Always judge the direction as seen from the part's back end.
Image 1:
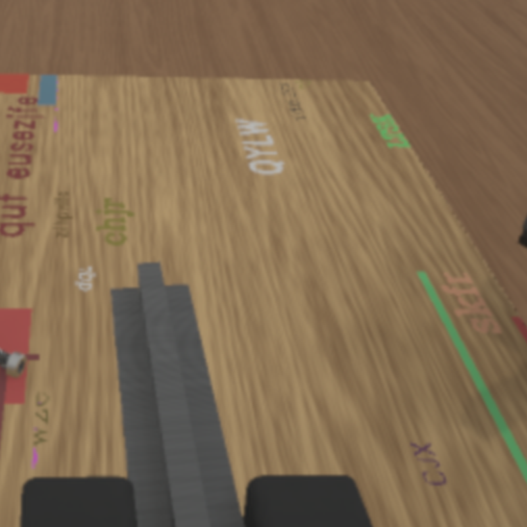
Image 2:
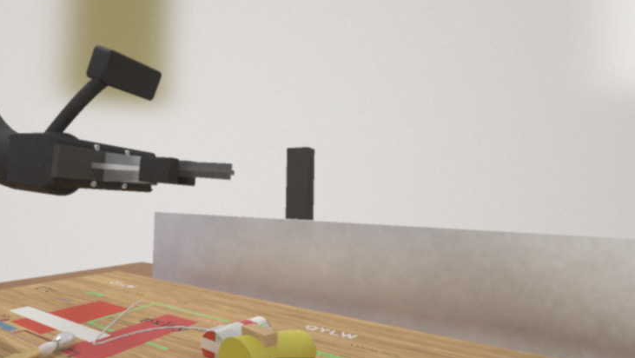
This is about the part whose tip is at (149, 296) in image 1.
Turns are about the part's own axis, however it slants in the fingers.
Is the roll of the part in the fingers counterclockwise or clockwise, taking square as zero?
Counterclockwise
